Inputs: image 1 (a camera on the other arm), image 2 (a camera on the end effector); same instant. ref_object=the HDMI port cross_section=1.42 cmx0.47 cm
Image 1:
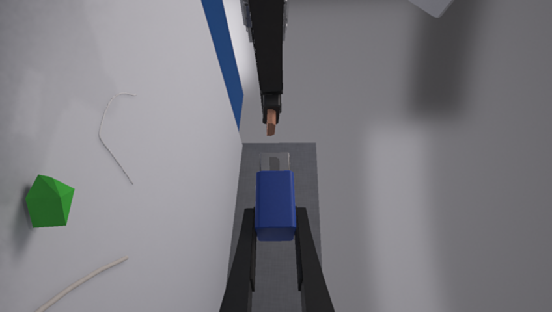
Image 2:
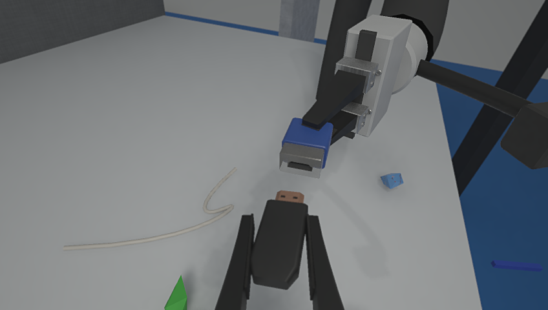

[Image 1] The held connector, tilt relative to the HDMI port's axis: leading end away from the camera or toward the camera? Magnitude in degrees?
away, 4 deg

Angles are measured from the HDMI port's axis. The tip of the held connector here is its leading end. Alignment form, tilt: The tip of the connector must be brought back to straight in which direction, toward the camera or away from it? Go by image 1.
The tip must be brought back 4° toward the camera.

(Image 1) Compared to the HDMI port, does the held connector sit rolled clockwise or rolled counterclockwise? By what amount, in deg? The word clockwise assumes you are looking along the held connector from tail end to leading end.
counterclockwise, 3 deg
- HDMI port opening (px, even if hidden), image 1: [274, 163]
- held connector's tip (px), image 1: [271, 130]
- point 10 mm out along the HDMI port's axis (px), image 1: [274, 146]
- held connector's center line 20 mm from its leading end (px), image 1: [271, 99]
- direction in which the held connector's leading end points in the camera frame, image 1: [0.00, 0.91, -0.41]
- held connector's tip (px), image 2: [290, 194]
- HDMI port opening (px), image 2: [299, 166]
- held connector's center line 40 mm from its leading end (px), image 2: [274, 265]
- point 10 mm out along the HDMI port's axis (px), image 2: [295, 178]
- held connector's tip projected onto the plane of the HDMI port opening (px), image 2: [299, 168]
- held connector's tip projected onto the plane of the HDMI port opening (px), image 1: [271, 163]

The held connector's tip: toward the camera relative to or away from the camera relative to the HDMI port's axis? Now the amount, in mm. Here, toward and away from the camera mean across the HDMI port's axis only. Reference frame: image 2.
away, 1.6 mm

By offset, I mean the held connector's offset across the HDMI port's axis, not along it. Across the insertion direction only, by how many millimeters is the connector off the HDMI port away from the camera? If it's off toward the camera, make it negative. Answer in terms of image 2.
+1.6 mm
